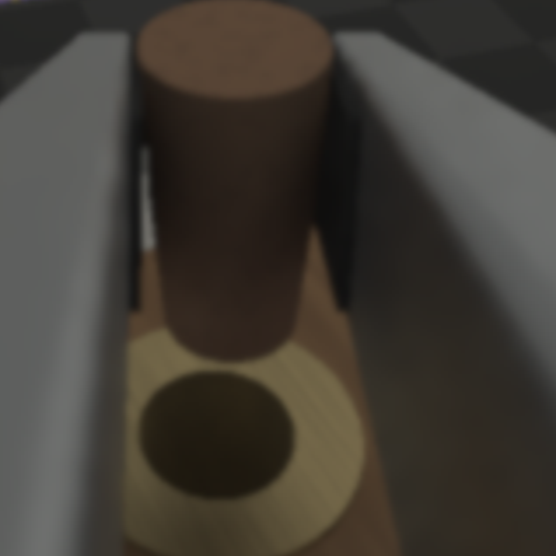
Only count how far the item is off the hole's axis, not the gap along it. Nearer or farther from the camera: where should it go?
nearer
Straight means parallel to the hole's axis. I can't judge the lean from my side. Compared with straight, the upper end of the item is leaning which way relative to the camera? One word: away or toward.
away
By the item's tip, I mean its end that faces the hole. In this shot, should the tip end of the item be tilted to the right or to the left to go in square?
It should be tilted to the left.
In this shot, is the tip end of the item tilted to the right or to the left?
It's tilted to the right.
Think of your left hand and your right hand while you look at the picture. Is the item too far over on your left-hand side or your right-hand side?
It's too far over on the right-hand side.
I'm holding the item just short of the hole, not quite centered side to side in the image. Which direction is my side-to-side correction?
Leftward.
